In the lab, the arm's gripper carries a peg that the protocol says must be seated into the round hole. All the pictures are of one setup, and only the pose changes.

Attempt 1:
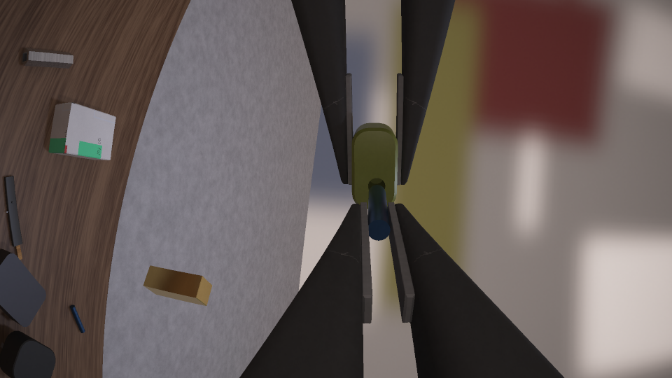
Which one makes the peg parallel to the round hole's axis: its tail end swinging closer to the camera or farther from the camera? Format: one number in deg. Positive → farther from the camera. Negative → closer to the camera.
0
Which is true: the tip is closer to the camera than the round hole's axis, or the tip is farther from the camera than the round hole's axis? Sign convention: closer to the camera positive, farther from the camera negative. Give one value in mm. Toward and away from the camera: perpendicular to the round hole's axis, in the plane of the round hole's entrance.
+0.1
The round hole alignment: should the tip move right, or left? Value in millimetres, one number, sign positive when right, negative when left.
0.0
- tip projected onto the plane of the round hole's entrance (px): [376, 186]
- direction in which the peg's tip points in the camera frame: [0.09, -0.28, 0.96]

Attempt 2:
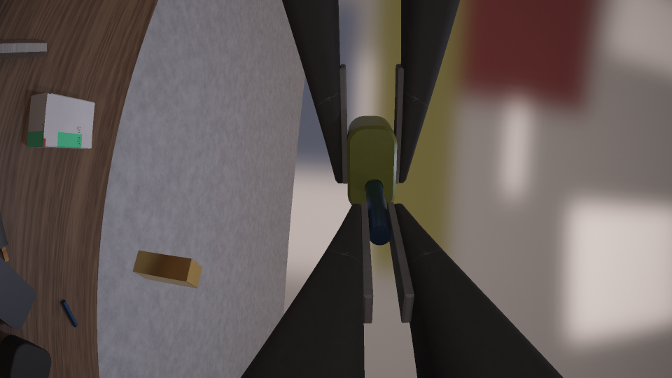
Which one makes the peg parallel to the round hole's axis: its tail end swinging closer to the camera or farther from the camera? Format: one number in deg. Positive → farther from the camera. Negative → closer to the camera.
0
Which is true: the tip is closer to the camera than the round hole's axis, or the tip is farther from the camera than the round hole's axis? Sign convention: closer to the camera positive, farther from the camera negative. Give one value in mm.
0.0
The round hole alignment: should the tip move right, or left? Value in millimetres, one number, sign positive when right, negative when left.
0.0
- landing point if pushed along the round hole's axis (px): [374, 187]
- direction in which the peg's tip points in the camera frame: [0.05, -0.37, 0.93]

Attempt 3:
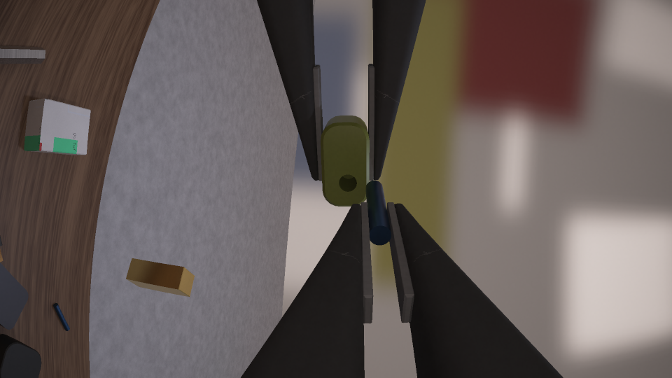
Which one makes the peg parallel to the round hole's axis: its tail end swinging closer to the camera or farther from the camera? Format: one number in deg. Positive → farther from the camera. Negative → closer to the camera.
-3
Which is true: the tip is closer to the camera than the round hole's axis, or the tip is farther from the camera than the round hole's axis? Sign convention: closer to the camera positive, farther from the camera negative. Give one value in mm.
-1.0
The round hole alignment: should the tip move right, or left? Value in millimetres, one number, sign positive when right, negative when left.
-8.3
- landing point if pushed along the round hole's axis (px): [373, 184]
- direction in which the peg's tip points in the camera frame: [0.05, -0.37, 0.93]

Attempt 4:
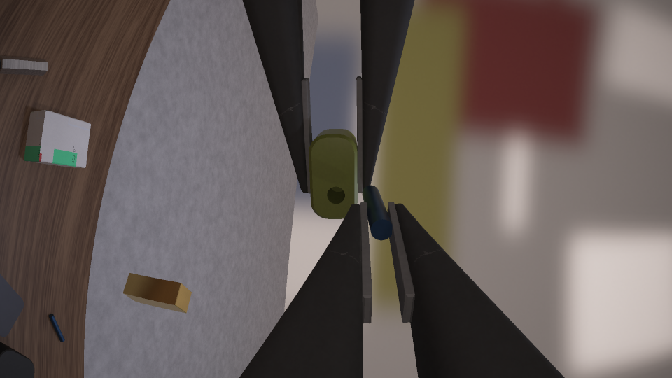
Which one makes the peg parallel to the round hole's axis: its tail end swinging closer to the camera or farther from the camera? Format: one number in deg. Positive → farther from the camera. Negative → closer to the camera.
0
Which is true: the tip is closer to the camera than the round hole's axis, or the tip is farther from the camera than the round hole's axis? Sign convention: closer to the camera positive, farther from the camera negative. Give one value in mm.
+1.7
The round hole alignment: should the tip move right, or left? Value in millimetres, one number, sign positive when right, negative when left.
-11.1
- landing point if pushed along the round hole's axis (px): [370, 191]
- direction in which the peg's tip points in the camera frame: [0.00, -0.27, 0.96]

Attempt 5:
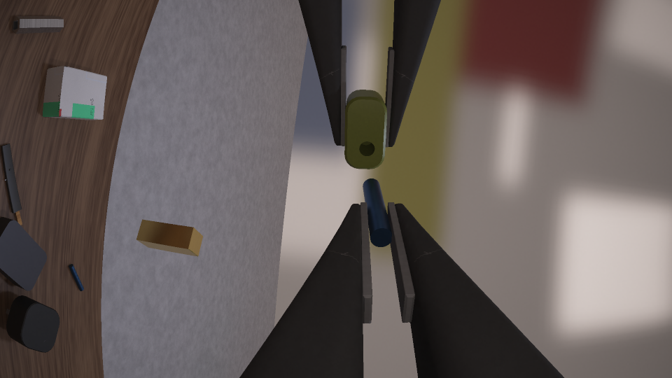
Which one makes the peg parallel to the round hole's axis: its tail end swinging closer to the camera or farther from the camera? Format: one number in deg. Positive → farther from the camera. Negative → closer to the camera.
0
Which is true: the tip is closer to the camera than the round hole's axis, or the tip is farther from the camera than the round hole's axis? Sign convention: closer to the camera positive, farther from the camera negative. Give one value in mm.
-4.0
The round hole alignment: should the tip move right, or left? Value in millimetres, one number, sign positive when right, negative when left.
-0.3
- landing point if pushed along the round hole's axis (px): [368, 158]
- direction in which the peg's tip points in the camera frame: [0.00, -0.41, 0.91]
